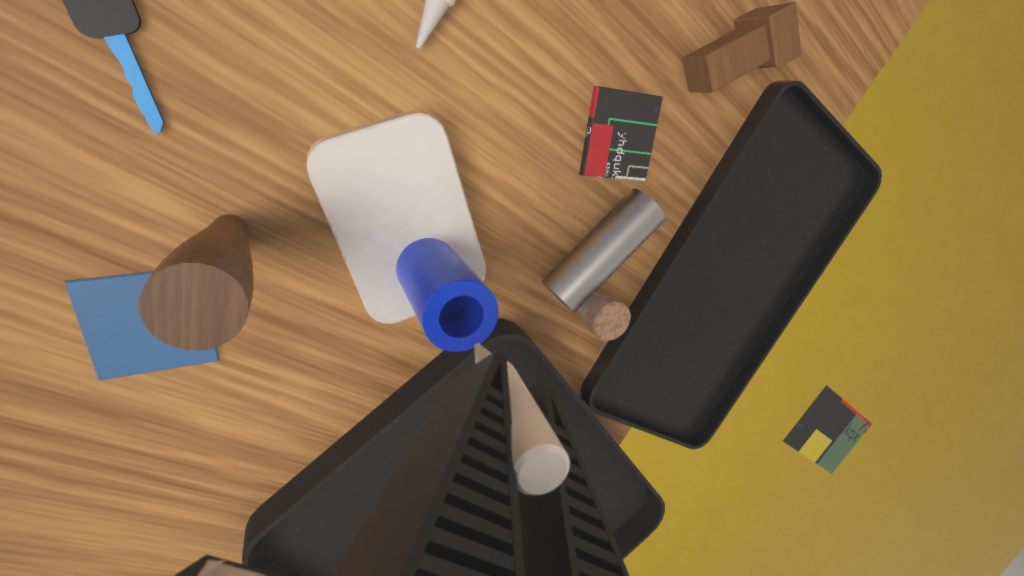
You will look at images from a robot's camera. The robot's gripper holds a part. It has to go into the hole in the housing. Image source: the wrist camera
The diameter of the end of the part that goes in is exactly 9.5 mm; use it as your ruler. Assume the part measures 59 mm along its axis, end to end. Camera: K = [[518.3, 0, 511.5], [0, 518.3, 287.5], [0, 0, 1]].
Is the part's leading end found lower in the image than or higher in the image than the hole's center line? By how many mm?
2.5 mm higher

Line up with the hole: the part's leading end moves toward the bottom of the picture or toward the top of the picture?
down

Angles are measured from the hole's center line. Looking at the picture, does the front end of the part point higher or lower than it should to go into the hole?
lower

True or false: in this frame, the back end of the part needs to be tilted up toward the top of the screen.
False

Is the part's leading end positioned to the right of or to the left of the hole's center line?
left

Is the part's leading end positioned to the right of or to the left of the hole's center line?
left

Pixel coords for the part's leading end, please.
[477, 346]

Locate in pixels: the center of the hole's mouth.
[461, 317]

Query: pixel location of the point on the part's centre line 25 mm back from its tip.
[498, 387]

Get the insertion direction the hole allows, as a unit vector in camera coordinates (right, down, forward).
[-0.36, -0.34, 0.87]

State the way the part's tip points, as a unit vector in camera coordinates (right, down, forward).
[-0.28, -0.32, 0.90]

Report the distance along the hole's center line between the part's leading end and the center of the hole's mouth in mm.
27.0 mm

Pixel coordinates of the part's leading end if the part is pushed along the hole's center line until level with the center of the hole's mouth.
[454, 311]

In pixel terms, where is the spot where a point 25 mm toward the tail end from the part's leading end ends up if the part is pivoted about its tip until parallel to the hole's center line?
[506, 388]
